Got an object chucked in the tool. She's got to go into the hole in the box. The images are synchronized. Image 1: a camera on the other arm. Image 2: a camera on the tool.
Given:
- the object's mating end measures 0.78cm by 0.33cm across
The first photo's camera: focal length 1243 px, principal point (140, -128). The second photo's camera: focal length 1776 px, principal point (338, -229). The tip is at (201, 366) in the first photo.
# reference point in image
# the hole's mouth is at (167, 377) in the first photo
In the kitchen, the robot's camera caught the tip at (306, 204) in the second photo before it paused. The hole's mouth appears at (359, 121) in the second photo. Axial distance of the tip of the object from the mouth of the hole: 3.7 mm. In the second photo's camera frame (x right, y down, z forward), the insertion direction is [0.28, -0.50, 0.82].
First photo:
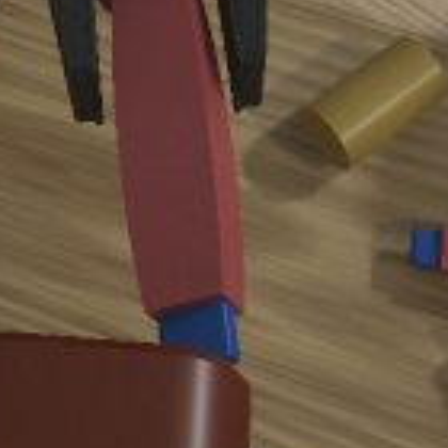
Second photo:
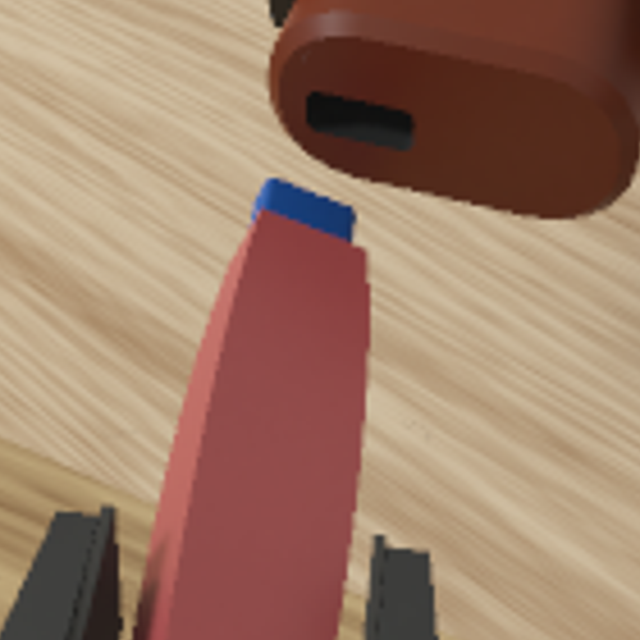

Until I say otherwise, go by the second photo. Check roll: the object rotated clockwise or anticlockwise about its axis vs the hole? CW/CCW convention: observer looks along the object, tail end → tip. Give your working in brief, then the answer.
Across its tip, its midline runs from (260, 186) to (351, 222)
Matched to the hole, that would run from (257, 199) to (355, 209)
So it's rolled about 22° clockwise
So: clockwise
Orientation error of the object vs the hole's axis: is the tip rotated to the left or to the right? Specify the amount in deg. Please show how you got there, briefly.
Tip at (306, 204)
30 mm back along its center line: (249, 537)
If it were straight, that would be at (170, 526)
The difference has a component of 77.9 px to the right
At about 15.43 px/mm, that's 77.9 / 15.43 = 5.0 mm
Its tail end leans asin(5.0 / 30) = 10° that way, so its tip points to the left
So: left, 10 degrees
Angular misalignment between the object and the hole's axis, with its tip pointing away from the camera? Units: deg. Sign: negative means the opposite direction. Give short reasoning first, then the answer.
If it were straight, the object would be seen about 48° from end-on
It's seen about 45° from end-on
Its tail end leans 48 - 45 = 3° nearer to the camera, so its tip points further from the camera
So: 3
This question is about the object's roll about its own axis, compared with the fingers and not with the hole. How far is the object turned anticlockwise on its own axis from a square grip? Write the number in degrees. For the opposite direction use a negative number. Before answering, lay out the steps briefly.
Across its tip, its midline runs from (260, 186) to (351, 222)
Square in the fingers, that would run from (257, 199) to (355, 209)
So it's rolled about 22° clockwise
So: -22
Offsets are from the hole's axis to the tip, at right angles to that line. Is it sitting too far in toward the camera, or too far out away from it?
Too far out away from it
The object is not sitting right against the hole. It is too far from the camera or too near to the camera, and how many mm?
Too far from the camera, by 7.1 mm.
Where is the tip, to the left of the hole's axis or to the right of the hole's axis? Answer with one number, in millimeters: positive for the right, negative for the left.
-1.4
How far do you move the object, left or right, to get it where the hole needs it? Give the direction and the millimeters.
1.4 mm right
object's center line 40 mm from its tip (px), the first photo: (162, 37)
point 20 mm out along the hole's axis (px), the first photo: (181, 188)
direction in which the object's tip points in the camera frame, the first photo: [0.09, 0.75, -0.65]
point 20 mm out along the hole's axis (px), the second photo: (281, 312)
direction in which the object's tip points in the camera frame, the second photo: [0.11, -0.51, 0.85]
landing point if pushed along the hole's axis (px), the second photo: (319, 172)
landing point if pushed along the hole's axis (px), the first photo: (199, 403)
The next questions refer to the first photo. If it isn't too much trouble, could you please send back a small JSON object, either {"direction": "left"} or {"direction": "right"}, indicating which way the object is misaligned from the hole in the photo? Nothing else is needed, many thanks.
{"direction": "right"}
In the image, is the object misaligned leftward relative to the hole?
No
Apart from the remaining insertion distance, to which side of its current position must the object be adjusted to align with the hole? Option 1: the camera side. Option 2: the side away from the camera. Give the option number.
1
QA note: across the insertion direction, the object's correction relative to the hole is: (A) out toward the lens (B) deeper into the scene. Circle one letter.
A
